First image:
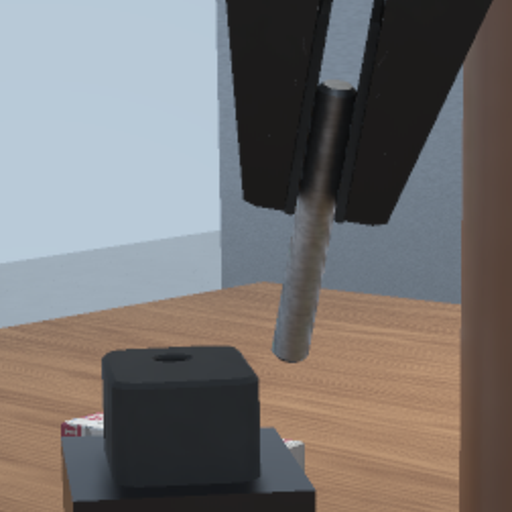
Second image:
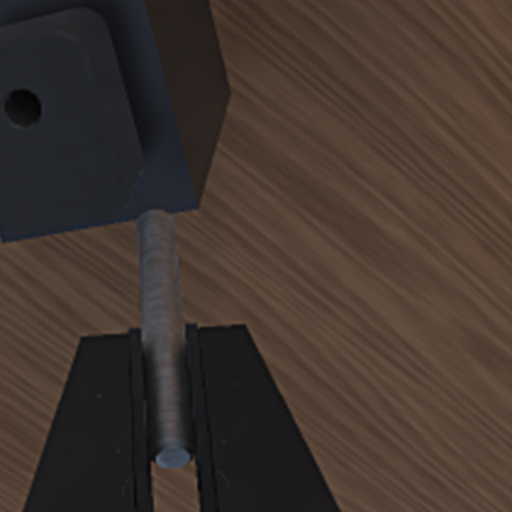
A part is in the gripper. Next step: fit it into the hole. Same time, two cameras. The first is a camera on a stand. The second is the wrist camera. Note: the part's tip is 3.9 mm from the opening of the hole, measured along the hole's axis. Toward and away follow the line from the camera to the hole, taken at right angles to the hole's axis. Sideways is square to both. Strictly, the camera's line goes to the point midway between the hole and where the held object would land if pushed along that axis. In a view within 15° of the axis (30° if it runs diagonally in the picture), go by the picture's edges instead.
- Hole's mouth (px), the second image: (22, 109)
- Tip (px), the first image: (289, 356)
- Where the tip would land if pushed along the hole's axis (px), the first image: (289, 376)
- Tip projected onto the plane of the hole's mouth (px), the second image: (158, 212)
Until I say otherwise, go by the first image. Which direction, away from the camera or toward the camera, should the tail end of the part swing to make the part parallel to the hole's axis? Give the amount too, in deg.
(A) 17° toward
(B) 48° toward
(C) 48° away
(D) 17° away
D
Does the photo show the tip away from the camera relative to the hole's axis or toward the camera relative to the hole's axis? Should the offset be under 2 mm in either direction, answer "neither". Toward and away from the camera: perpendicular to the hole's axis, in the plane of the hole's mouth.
Toward
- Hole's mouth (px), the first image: (172, 357)
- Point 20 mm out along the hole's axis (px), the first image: (169, 259)
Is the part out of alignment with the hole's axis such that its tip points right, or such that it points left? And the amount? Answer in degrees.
9° left
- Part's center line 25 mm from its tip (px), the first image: (310, 237)
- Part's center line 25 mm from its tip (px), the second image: (162, 315)
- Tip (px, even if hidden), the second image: (154, 220)
